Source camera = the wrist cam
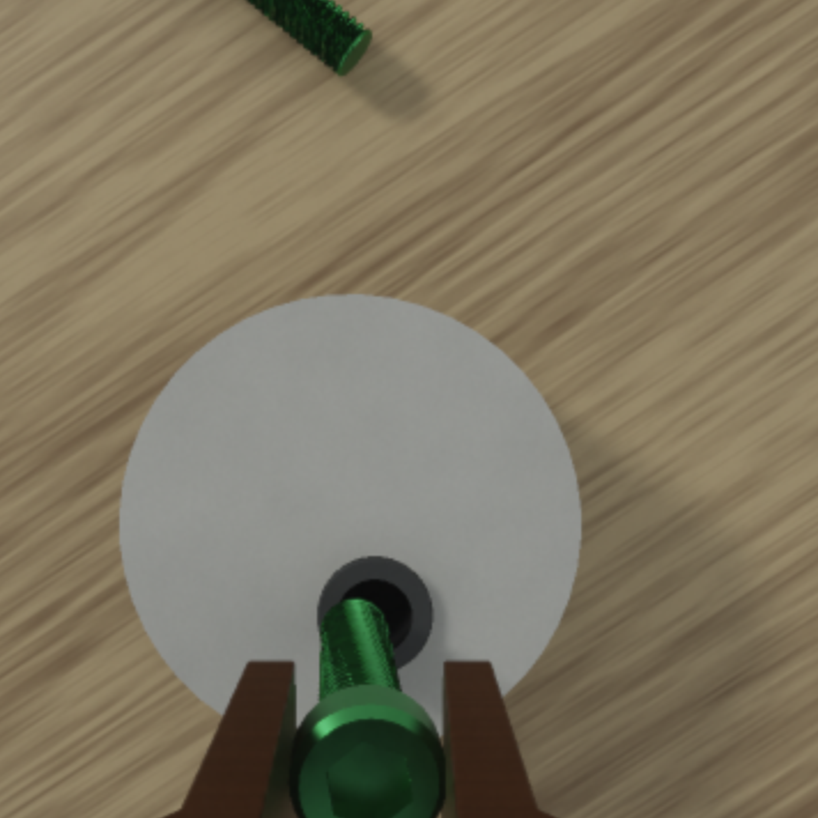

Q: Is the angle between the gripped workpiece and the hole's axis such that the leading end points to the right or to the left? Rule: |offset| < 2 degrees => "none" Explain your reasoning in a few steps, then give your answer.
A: Leading end at (353, 630)
50 mm back along its center line: (365, 745)
If it were straight, that would be at (335, 718)
The difference has a component of 30.1 px to the right
At about 7.92 px/mm, that's 30.1 / 7.92 = 3.8 mm
Its tail end leans asin(3.8 / 50) = 4° that way, so its leading end points to the left
Answer: Left
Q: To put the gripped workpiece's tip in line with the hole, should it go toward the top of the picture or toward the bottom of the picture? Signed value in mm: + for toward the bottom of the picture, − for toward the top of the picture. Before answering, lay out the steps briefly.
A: Leading end at (353, 630), hole at (374, 616)
Gap along the axis ≈ 3.6 mm
Pushed straight in, it lands at (354, 626)
Its miss has a component of 9.2 px toward the bottom of the picture
Scale that way ≈ 5.59 px/mm
Offset = 9.2 / 5.59 = 1.6 mm
Answer: -1.6
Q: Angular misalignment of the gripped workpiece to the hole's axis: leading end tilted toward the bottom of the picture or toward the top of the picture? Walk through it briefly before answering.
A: Leading end at (353, 630)
50 mm back along its center line: (365, 745)
If it were straight, that would be at (335, 718)
The difference has a component of 27.1 px toward the bottom of the picture
At about 7.83 px/mm, that's 27.1 / 7.83 = 3.5 mm
Its tail end leans asin(3.5 / 50) = 4° that way, so its leading end points toward the top of the picture
Answer: Up
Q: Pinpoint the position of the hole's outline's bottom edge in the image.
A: (374, 654)
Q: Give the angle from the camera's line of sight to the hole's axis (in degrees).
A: 12
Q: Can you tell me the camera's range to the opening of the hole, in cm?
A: 18.7 cm
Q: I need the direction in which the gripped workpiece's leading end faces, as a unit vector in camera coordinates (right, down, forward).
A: [-0.08, -0.11, 0.99]
